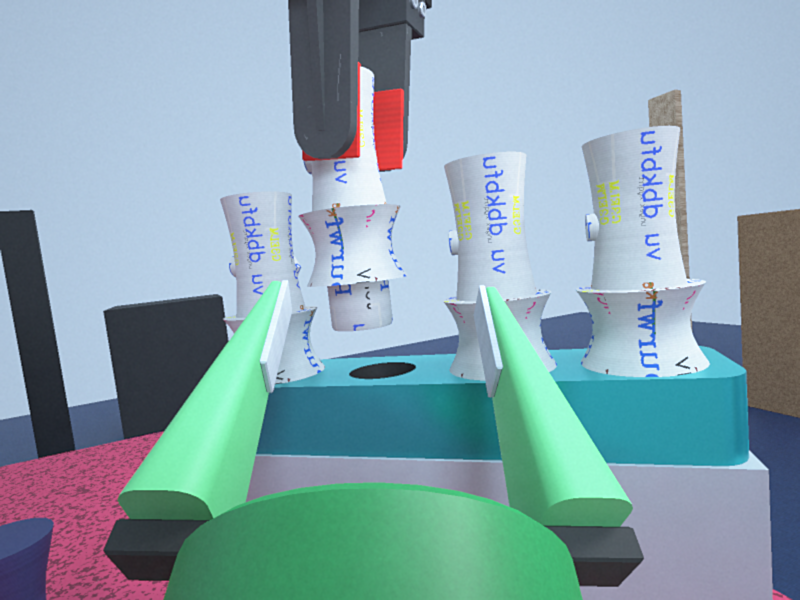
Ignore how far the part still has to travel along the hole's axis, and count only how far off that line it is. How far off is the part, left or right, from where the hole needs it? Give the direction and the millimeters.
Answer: 5.5 mm left
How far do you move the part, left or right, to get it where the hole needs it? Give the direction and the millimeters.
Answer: 5.5 mm right
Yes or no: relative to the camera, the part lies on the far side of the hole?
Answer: No
